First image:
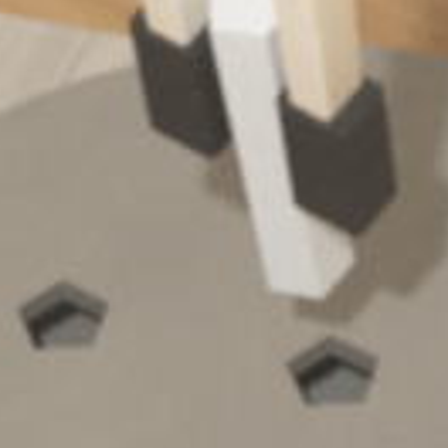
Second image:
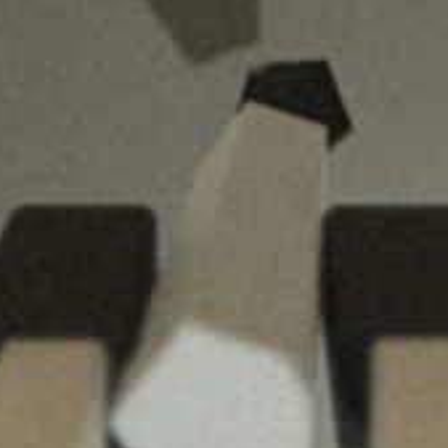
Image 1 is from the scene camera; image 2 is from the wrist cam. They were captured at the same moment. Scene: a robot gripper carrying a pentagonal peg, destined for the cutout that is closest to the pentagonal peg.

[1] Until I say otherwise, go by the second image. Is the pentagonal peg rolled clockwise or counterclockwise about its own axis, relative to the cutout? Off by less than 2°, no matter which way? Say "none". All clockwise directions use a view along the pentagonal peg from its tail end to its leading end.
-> clockwise

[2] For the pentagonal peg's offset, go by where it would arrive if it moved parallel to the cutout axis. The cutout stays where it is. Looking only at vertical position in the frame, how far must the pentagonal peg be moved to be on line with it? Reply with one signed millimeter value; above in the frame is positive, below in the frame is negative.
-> +1.4 mm

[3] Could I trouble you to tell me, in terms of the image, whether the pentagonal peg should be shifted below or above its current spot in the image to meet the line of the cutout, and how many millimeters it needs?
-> Above, 1.4 mm

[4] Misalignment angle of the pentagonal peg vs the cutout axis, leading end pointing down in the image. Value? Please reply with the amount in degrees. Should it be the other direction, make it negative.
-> -5.5

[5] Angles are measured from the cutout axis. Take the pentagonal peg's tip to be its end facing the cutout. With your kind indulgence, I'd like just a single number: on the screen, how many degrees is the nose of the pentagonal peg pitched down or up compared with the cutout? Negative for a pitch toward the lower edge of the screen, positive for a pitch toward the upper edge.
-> +5.5°
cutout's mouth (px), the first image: (333, 372)
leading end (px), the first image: (308, 266)
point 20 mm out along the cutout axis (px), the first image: (332, 273)
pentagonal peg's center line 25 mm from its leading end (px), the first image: (280, 138)
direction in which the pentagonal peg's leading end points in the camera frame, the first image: [0.14, 0.70, 0.70]
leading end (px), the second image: (269, 165)
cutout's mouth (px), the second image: (291, 114)
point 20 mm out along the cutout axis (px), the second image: (302, 148)
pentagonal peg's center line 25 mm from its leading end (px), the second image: (250, 265)
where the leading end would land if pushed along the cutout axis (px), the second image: (263, 127)
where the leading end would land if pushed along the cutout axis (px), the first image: (309, 369)
